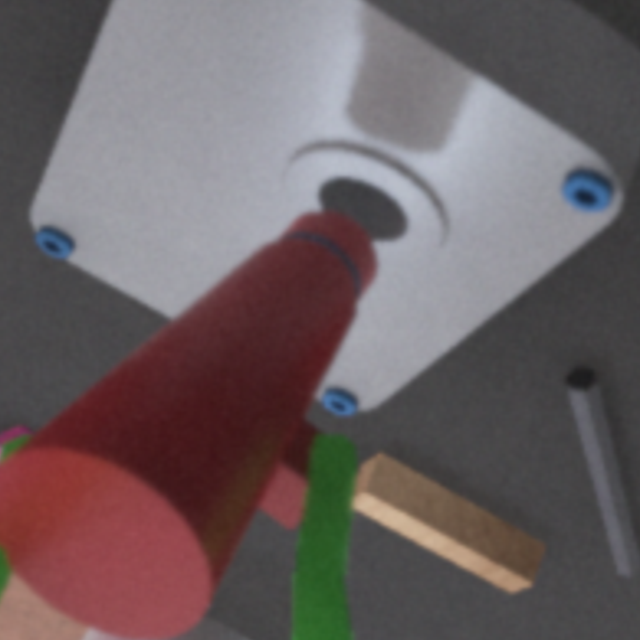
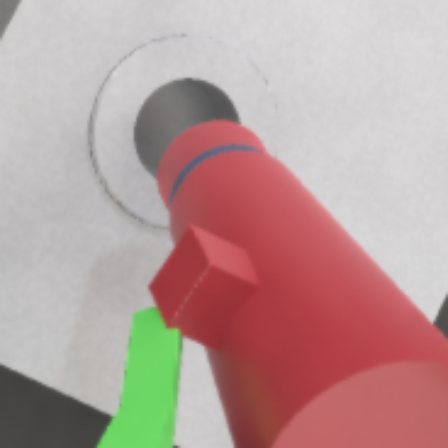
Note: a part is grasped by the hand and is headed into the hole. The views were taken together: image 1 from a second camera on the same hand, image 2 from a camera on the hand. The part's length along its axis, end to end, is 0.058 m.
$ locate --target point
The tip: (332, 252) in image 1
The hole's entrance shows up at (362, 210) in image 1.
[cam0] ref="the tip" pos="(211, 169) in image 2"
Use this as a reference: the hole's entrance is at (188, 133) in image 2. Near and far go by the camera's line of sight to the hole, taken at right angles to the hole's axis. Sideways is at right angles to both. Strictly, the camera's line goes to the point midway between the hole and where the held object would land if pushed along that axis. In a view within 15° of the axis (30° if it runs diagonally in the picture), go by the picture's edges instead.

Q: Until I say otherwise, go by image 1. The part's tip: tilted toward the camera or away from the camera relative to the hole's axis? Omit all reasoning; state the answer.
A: away

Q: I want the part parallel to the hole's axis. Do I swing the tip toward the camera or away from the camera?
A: toward
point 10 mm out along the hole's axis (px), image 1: (334, 266)

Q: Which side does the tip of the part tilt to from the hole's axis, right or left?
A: right

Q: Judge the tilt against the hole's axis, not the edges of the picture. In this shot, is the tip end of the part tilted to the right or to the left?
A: It's tilted to the right.
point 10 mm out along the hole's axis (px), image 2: (211, 139)
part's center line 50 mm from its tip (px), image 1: (136, 497)
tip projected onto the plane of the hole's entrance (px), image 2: (187, 162)
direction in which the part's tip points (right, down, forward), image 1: [0.29, -0.54, 0.79]
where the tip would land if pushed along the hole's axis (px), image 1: (361, 194)
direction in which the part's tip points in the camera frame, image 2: [-0.29, -0.41, 0.86]

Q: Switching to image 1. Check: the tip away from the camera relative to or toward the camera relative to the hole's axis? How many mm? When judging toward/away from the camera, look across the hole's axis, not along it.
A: toward, 3.2 mm
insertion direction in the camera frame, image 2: [-0.32, -0.04, 0.95]

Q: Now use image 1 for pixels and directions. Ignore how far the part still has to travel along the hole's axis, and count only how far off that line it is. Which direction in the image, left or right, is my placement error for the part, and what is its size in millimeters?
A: Left, 1.1 mm

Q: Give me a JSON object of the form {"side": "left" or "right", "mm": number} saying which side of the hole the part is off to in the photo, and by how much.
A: {"side": "left", "mm": 1.1}
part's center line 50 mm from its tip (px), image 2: (358, 426)

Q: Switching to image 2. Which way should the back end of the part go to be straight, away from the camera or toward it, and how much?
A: Toward the camera, 6.5 degrees.

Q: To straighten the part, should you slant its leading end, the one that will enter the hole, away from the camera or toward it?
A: away
